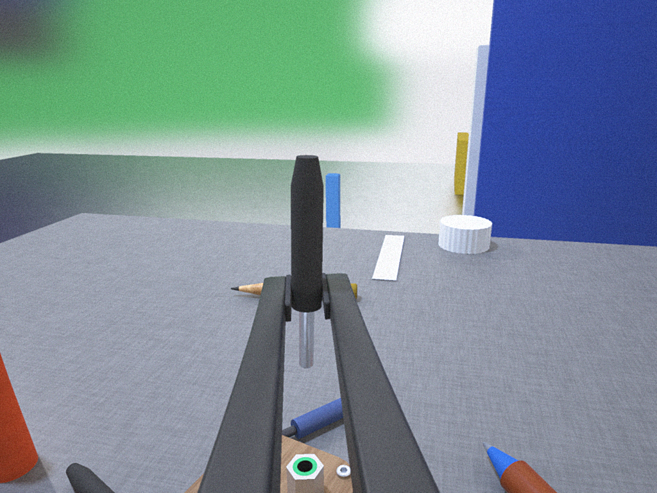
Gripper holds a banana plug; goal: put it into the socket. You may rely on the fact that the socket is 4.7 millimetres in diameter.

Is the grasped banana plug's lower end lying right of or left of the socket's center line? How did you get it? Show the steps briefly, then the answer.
Lower end at [306, 365], socket at [304, 466]
Gap along the axis ≈ 34.5 mm
Pushed straight in, it lands at [309, 466]
Its miss has a component of 4.5 px right
Scale that way ≈ 3.4 px/mm
Offset = 4.5 / 3.4 = 1.3 mm
=> right

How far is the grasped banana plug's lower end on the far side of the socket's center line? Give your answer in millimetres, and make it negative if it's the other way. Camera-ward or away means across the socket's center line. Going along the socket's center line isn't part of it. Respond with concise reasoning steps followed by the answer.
Lower end at [306, 365], socket at [304, 466]
Gap along the axis ≈ 34.5 mm
Pushed straight in, it lands at [309, 466]
Its miss has a component of 0.5 px toward the camera
Scale that way ≈ 2.59 px/mm
Offset = 0.5 / 2.59 = 0.2 mm
=> -0.2

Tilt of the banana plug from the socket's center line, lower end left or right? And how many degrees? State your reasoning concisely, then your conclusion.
Lower end at [306, 365]
50 mm back along its center line: [307, 183]
If it were straight, that would be at [300, 183]
The difference has a component of 6.5 px right
At about 4.24 px/mm, that's 6.5 / 4.24 = 1.5 mm
Its tail end leans asin(1.5 / 50) = 2° that way, so its lower end points left
=> left, 2°
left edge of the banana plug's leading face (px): [301, 365]
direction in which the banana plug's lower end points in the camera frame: [-0.02, 0.94, 0.33]
